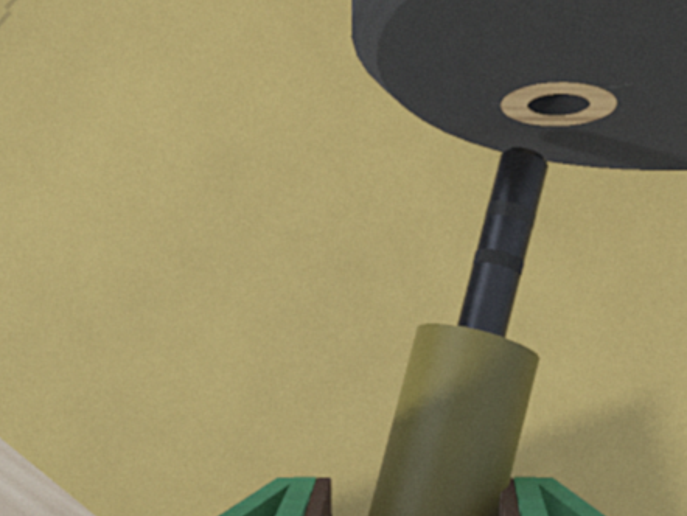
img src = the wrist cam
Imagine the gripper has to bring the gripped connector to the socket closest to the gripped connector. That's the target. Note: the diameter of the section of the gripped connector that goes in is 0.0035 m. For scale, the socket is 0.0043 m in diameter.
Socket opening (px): [558, 104]
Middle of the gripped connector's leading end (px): [526, 153]
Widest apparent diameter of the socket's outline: 64 px
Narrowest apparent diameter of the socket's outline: 23 px
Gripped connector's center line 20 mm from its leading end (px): [456, 427]
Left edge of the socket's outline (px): [526, 105]
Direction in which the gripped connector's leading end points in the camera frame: [0.24, -0.96, 0.16]
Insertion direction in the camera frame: [0.00, -0.98, 0.18]
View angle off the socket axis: 69°
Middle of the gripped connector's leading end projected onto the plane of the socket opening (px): [526, 127]
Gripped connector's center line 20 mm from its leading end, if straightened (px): [529, 435]
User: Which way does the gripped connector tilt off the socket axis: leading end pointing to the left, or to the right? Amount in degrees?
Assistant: Right, 14°
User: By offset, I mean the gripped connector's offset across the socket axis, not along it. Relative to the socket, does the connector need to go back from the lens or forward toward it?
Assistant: Forward toward the lens, 4 mm.
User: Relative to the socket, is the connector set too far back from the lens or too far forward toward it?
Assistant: Too far back from the lens, 4 mm.
